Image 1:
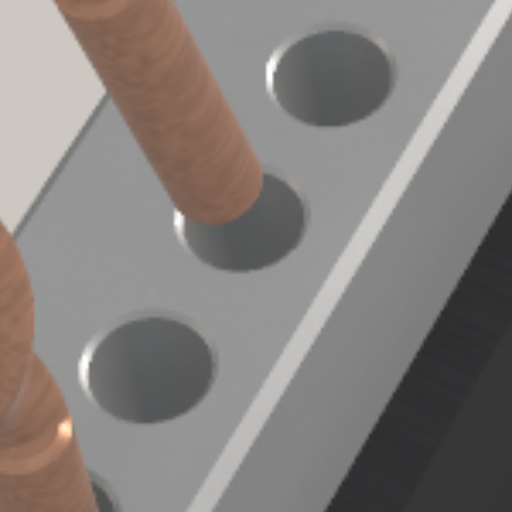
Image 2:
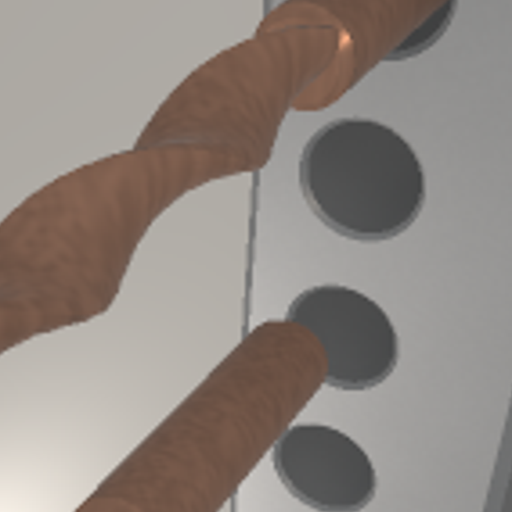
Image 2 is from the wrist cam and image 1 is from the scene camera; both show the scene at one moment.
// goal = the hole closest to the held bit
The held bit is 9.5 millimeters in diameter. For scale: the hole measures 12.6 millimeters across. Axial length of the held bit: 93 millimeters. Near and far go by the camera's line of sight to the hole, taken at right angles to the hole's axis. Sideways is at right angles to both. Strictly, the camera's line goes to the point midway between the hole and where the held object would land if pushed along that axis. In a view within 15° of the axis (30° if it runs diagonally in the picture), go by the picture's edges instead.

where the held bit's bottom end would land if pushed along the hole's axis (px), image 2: (334, 304)
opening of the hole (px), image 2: (340, 338)
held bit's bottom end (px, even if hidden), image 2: (287, 357)
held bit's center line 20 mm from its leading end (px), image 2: (213, 438)

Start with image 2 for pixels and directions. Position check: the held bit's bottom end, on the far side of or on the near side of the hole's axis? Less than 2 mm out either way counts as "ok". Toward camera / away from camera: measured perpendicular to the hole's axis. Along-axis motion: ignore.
near side

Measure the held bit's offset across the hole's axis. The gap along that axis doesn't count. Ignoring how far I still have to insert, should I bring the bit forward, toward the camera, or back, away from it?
I should bring it back.
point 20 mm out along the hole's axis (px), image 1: (218, 102)
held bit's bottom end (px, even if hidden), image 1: (219, 186)
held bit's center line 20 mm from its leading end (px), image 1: (163, 87)

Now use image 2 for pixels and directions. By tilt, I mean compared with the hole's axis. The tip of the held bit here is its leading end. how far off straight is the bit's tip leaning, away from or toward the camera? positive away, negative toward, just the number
+10°

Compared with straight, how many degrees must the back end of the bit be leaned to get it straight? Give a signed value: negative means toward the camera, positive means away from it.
+10°
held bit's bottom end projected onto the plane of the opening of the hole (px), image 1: (233, 252)
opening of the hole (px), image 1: (242, 216)
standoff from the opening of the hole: 11.7 mm

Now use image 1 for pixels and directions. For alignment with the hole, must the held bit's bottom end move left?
no

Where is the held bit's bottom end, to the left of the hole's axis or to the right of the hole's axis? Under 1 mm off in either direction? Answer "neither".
left

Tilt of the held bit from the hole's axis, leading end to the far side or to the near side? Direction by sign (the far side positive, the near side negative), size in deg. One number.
4
